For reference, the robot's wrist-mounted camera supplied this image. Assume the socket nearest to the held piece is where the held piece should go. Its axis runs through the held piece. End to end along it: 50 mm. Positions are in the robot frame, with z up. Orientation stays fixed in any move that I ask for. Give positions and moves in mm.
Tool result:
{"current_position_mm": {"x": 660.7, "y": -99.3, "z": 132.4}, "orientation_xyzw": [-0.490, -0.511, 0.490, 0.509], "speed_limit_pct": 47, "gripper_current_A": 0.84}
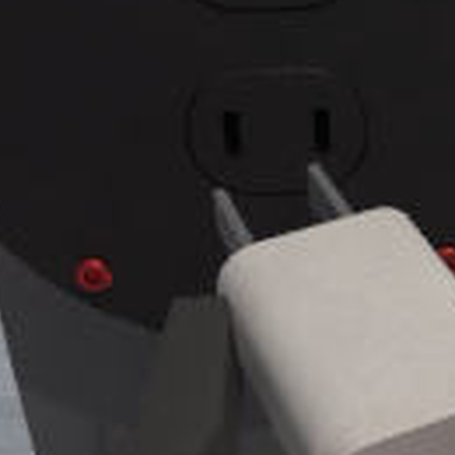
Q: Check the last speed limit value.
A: 47%
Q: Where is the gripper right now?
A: {"x": 660.7, "y": -99.3, "z": 132.4}
